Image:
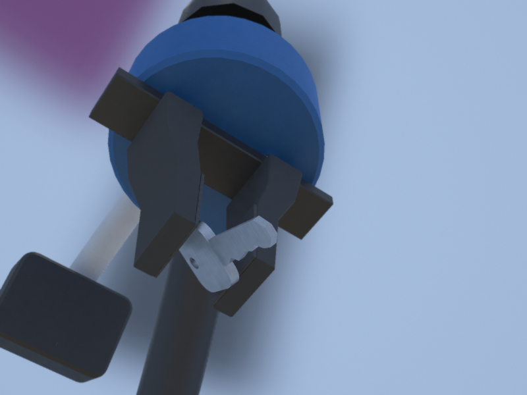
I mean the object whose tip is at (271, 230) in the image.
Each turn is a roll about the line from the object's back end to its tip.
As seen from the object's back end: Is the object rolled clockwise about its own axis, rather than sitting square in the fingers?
No

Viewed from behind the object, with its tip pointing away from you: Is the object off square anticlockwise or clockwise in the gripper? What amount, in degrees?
Anticlockwise, 30 deg

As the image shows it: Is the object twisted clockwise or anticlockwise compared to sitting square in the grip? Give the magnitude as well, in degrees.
Clockwise, 30 deg

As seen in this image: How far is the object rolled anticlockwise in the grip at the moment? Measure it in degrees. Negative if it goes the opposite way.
-30
